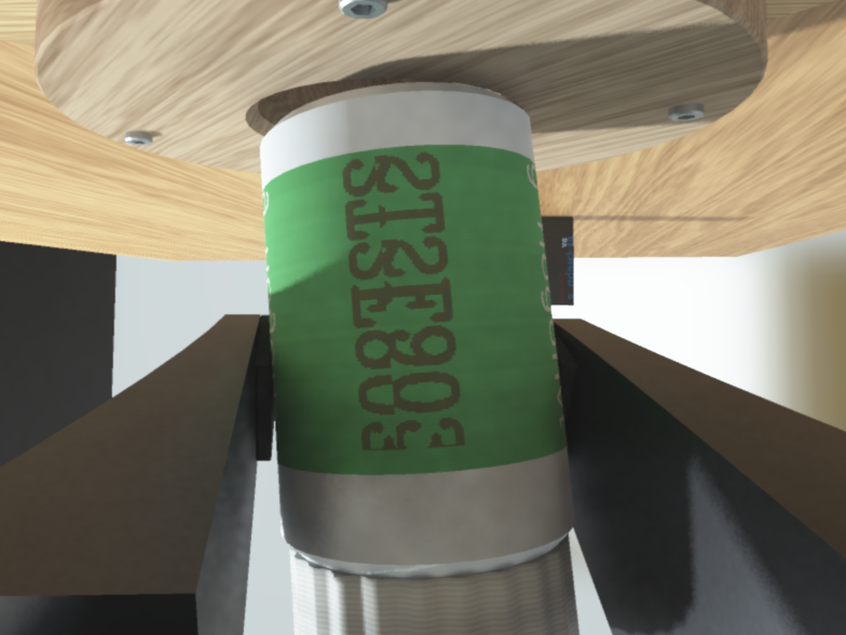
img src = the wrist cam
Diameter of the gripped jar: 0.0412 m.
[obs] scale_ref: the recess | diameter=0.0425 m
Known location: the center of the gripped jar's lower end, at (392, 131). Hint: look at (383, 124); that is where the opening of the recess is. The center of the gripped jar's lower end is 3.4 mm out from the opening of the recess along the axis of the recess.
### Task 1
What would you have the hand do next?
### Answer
Tilt the gripped jar's rear end 5° to the left and 4° further from the camera, pivoting on its leading end. Shift the gripped jar 1.4 mm to the left and 8.7 mm further from the camera. Then push it straight in.
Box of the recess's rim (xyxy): [258, 83, 512, 153]
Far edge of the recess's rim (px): (384, 153)
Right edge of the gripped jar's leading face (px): (512, 120)
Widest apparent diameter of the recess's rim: 255 px
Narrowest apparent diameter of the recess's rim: 70 px
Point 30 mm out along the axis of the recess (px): (382, 302)
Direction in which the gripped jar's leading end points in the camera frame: [-0.07, -0.99, 0.14]
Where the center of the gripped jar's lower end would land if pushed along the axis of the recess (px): (392, 109)
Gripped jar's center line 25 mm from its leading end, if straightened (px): (391, 292)
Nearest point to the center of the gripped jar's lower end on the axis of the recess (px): (383, 144)
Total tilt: 6°
